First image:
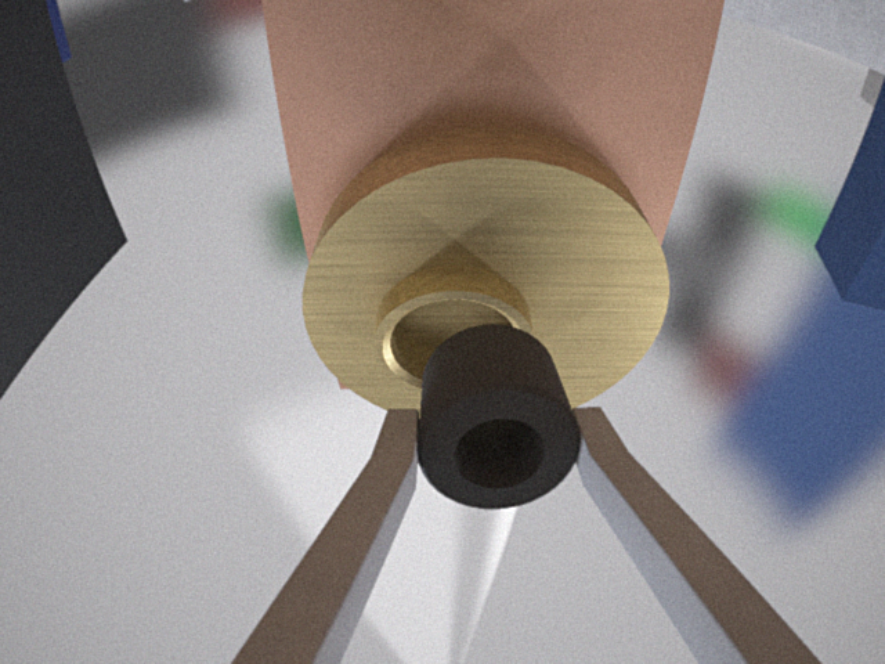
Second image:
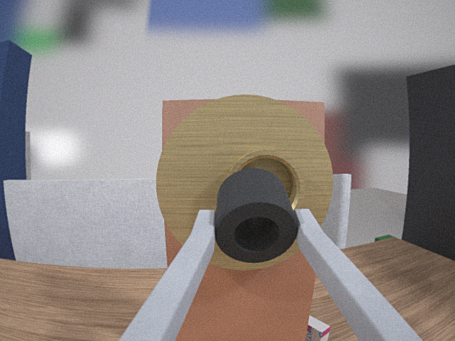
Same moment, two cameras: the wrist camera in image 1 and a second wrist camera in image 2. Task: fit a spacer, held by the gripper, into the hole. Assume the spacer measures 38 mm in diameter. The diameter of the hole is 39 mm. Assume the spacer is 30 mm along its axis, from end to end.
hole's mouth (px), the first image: (454, 351)
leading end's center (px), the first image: (490, 385)
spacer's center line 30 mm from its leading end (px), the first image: (500, 454)
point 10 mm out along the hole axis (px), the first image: (454, 377)
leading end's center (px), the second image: (251, 199)
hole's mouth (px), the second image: (266, 190)
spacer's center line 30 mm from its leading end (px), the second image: (256, 235)
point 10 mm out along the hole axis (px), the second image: (268, 193)
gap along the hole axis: 15.0 mm
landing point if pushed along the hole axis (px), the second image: (249, 194)
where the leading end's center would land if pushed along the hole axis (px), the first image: (487, 345)
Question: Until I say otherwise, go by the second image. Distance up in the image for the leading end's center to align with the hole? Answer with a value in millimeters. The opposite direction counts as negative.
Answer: 2.6
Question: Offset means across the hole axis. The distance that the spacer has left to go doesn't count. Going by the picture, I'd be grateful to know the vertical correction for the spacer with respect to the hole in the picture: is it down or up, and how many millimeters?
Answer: Up, 2.6 mm
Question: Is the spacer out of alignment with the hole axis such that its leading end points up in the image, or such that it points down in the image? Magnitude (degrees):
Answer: up, 21°
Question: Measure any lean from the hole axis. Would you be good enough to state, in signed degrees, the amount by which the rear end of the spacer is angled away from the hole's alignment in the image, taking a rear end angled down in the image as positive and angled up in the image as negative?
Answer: +21°
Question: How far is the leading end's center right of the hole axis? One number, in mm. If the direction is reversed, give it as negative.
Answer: -9.8
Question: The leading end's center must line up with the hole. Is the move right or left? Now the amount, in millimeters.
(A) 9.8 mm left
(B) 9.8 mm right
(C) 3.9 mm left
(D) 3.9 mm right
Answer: B
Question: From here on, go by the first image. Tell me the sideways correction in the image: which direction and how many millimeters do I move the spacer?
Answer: Left, 10.0 mm
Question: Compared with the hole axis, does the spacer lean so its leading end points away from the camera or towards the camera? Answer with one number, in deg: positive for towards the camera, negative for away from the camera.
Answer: -21
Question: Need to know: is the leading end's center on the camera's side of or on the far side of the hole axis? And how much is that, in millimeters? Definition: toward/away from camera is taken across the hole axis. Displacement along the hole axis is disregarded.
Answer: camera's side, 1.9 mm
